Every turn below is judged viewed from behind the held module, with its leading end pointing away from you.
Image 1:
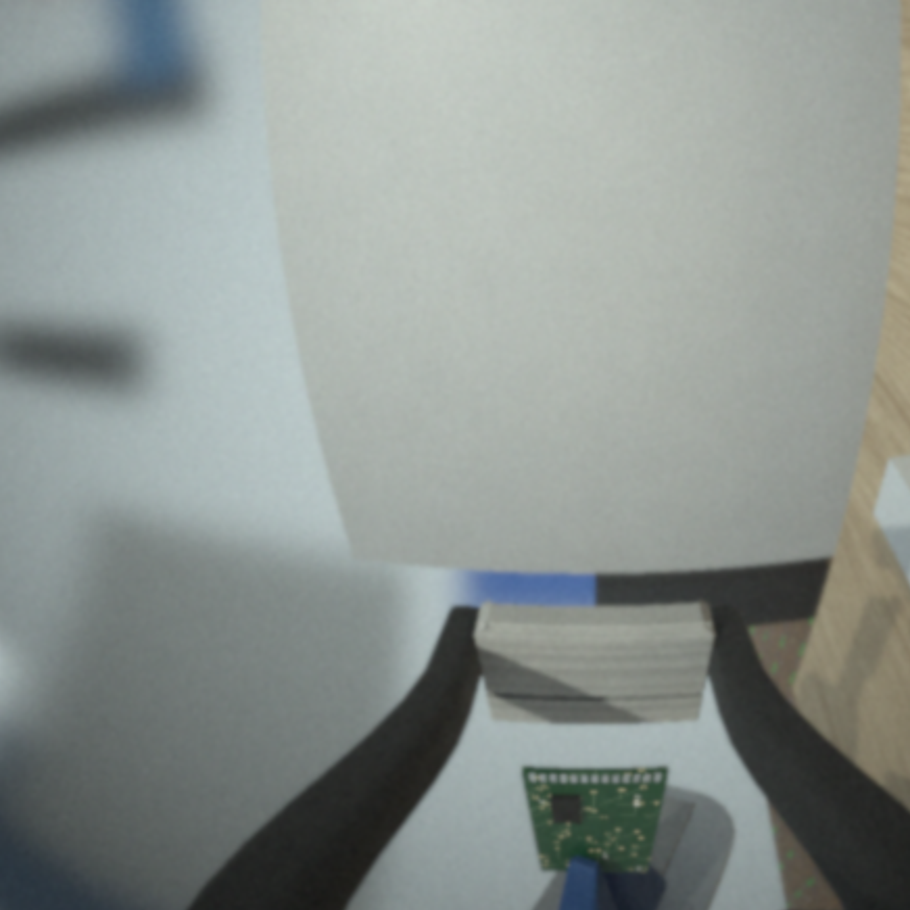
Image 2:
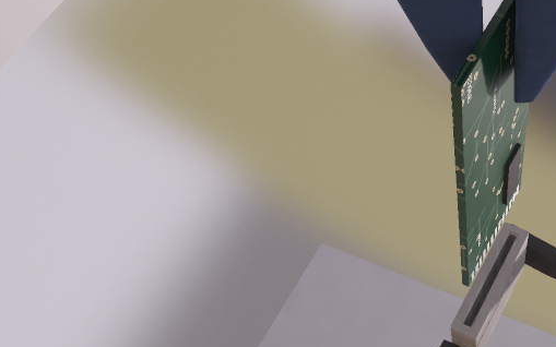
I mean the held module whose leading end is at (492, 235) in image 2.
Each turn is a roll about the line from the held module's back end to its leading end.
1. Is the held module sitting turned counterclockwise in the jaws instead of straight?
no
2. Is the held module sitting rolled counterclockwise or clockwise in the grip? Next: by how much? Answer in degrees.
25 degrees clockwise
